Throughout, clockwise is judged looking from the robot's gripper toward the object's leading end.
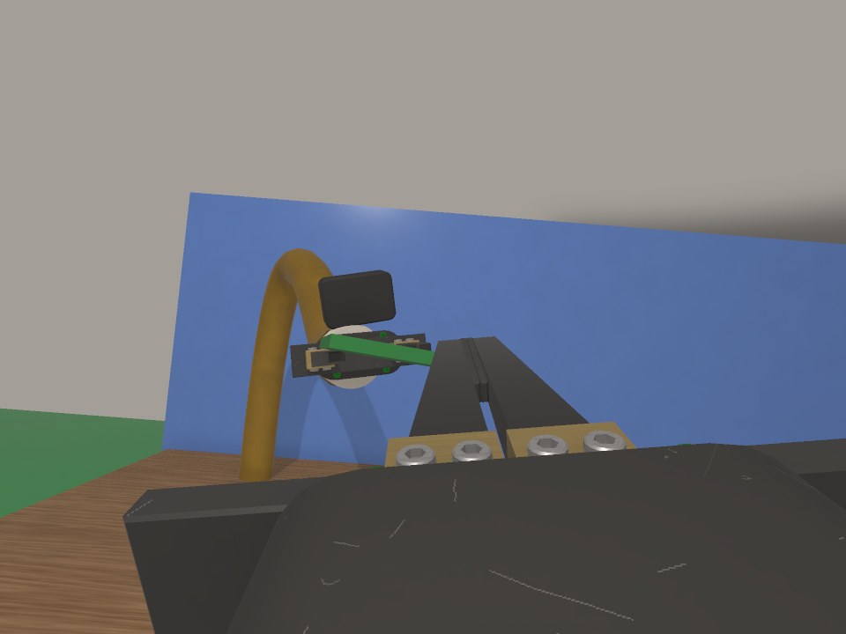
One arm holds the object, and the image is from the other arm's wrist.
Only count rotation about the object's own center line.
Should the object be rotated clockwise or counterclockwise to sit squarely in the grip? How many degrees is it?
clockwise, 15°
